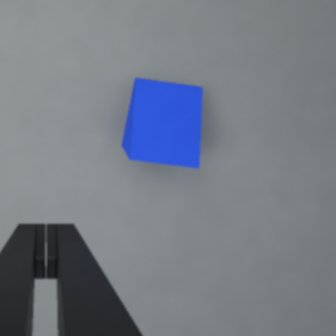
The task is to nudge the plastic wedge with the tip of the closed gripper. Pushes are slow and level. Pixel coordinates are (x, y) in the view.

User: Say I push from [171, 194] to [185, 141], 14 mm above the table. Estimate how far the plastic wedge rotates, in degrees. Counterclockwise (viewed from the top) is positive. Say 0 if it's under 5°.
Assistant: 23
